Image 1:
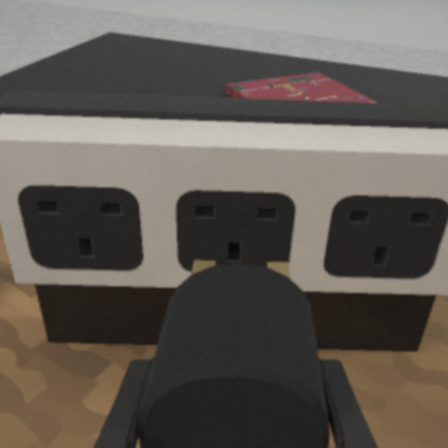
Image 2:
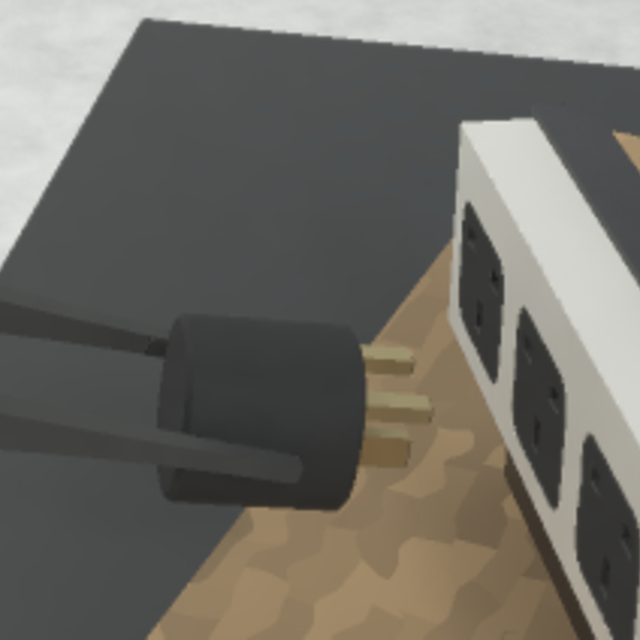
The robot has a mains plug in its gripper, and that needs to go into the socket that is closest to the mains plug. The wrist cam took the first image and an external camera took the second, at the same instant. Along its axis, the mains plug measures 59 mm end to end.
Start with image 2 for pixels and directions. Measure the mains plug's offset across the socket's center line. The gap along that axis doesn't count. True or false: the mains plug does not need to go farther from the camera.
False
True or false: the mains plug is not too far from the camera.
True
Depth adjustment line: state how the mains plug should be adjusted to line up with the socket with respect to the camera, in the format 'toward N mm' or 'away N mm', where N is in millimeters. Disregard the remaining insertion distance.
away 1.7 mm
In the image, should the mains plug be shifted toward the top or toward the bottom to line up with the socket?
Toward the top
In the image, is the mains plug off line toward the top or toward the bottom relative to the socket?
Toward the bottom
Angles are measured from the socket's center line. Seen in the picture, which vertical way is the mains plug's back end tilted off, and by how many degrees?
Up, 8°
